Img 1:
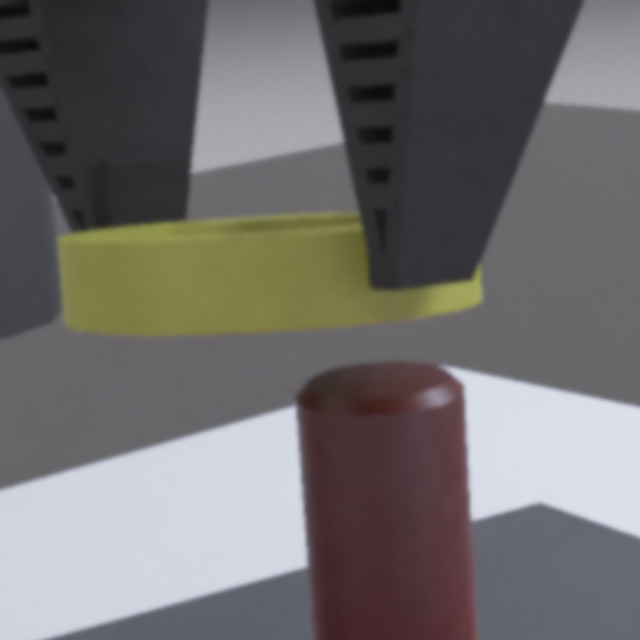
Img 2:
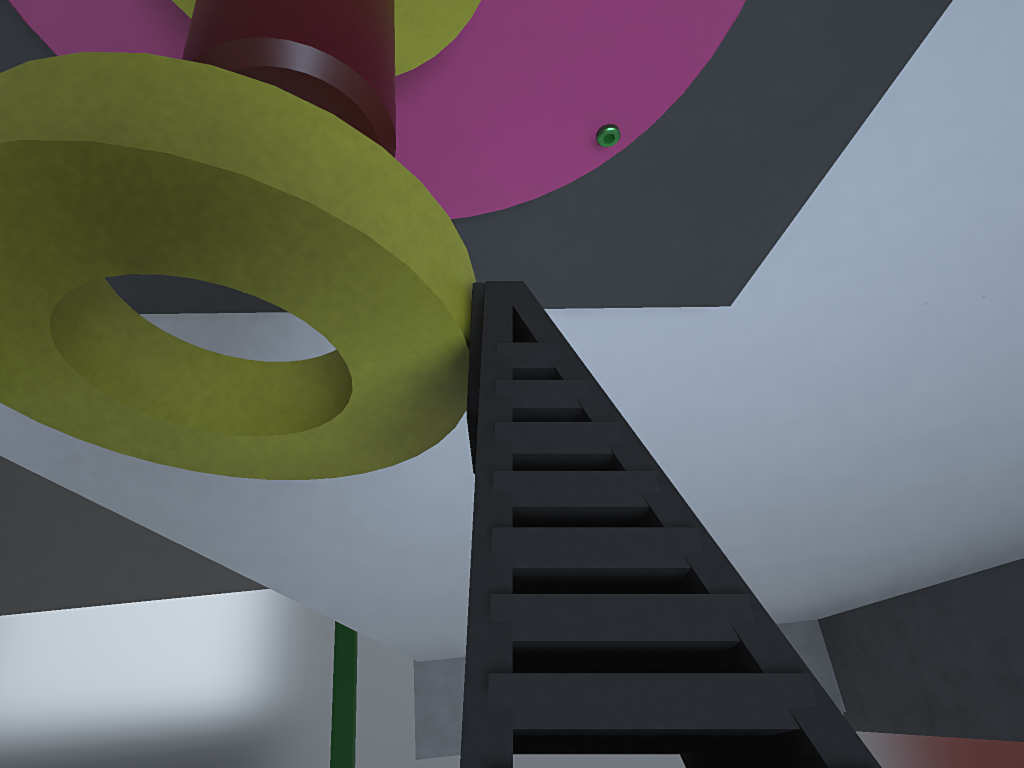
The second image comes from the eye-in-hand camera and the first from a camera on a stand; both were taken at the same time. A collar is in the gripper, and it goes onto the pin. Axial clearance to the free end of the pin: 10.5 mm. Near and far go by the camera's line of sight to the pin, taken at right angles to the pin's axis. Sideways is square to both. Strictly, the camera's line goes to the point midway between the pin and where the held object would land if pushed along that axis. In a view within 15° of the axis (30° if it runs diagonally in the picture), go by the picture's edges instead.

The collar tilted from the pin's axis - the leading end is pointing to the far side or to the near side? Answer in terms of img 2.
far side
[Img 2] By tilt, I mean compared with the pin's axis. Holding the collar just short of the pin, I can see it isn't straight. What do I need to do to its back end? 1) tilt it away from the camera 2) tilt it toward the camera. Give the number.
1
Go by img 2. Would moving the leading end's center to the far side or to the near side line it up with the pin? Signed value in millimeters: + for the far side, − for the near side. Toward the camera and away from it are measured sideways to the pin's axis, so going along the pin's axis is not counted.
-13.4
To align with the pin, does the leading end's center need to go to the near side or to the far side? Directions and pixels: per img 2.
near side
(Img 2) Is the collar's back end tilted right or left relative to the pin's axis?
left
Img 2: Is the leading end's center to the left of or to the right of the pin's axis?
left
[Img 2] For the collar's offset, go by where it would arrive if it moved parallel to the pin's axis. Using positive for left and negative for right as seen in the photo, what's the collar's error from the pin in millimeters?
+3.6 mm
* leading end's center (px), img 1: (272, 312)
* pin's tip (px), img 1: (379, 379)
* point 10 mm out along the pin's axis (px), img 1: (374, 308)
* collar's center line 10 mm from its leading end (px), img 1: (268, 238)
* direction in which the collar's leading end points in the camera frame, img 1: [0.06, 0.98, 0.19]
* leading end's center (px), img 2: (238, 288)
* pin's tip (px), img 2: (289, 148)
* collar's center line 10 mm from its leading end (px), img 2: (216, 356)
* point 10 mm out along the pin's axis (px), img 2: (282, 215)
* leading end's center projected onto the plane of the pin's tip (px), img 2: (247, 222)
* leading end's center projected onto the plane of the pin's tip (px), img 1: (278, 387)
